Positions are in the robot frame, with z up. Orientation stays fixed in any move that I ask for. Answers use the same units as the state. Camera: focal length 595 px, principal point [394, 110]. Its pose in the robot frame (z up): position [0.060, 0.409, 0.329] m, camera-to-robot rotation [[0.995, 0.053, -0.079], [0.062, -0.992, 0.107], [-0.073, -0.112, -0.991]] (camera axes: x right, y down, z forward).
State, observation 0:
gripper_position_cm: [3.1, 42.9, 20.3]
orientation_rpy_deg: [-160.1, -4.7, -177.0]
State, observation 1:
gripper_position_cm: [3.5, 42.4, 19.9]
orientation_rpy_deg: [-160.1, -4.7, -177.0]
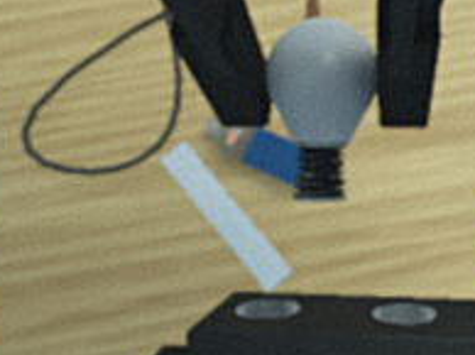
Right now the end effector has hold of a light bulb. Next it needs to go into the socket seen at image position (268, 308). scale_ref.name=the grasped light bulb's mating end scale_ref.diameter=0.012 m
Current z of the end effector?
19.9
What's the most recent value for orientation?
[-160.1, -4.7, -177.0]
